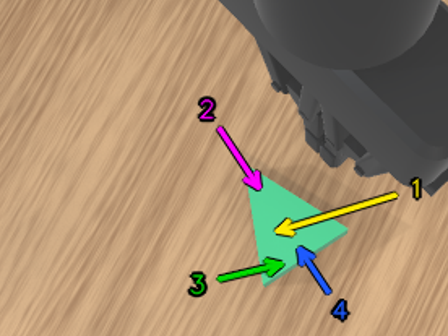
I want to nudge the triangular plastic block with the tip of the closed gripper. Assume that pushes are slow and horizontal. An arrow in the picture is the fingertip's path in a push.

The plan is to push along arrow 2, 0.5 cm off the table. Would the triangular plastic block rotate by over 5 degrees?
No.
